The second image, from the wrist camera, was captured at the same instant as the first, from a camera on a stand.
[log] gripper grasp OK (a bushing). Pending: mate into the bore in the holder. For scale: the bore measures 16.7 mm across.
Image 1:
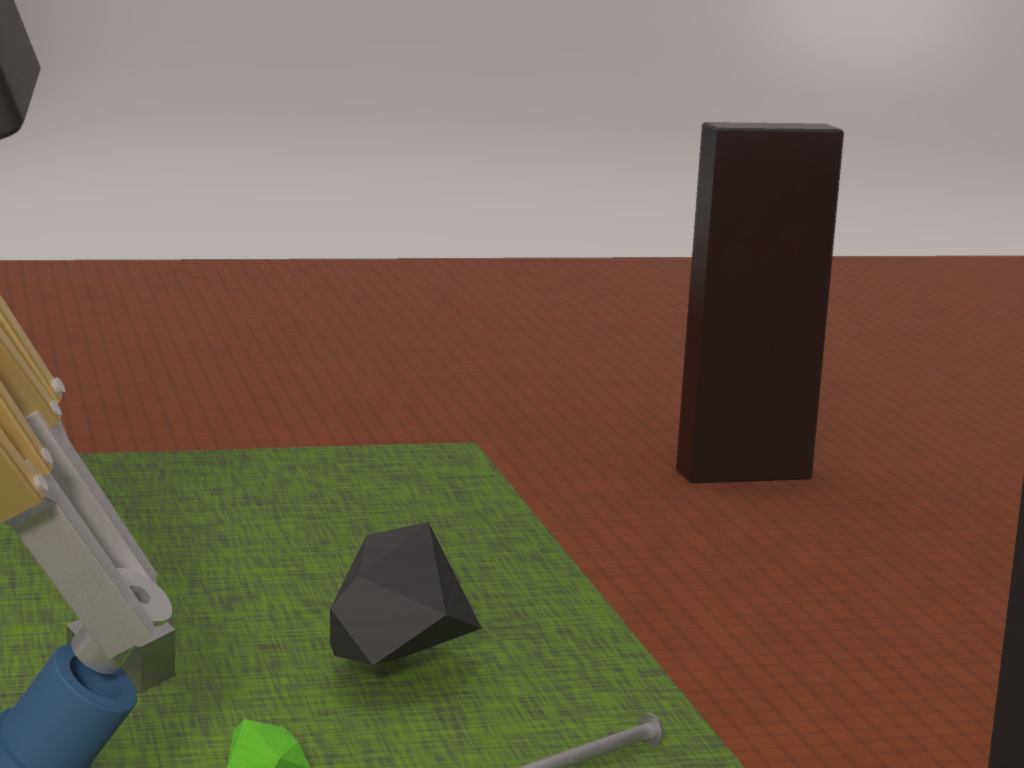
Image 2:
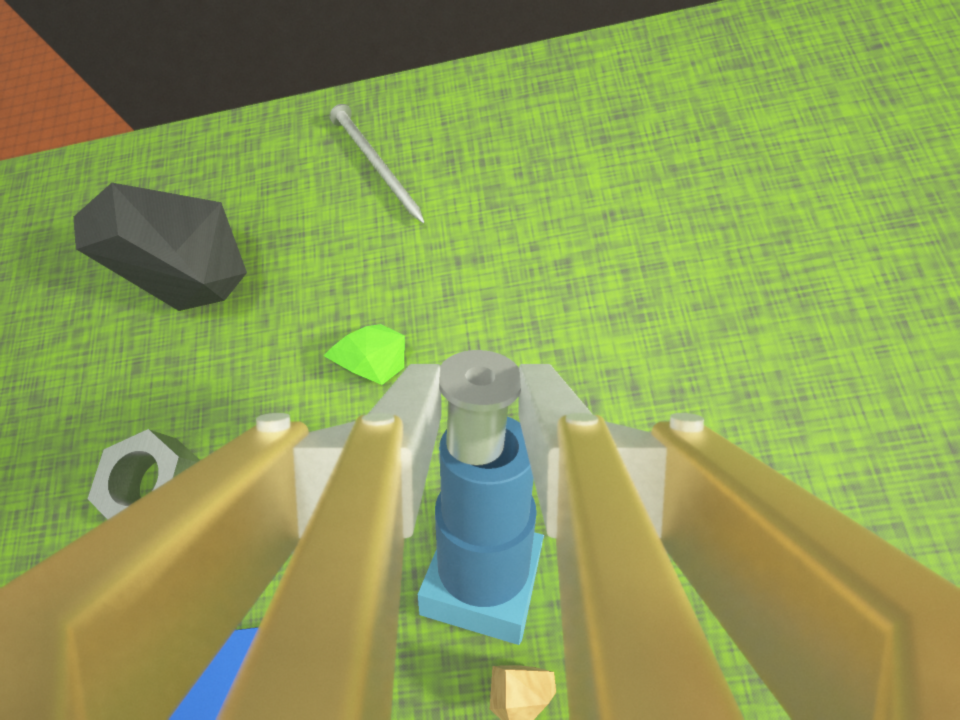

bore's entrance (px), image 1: (96, 676)
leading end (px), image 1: (95, 654)
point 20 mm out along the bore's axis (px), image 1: (136, 623)
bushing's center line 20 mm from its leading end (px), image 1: (134, 601)
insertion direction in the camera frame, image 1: [-0.59, 0.76, 0.27]
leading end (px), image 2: (475, 442)
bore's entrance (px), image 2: (487, 445)
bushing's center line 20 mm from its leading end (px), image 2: (479, 384)
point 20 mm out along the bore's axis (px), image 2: (490, 388)
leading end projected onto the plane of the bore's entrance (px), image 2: (474, 453)
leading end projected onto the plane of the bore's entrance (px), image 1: (87, 664)

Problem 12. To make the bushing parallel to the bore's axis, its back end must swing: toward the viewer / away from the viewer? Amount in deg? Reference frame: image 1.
away, 3°

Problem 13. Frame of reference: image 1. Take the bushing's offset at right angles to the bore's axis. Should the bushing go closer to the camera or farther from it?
Closer

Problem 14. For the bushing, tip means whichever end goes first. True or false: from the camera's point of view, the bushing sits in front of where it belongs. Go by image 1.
False

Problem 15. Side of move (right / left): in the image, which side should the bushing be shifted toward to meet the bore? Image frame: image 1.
Right

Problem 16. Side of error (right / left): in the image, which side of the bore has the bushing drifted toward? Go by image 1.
Left

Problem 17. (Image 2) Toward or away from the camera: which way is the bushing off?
Toward the camera

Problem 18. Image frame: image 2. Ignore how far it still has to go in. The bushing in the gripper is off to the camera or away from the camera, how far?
To the camera, 3.1 mm.
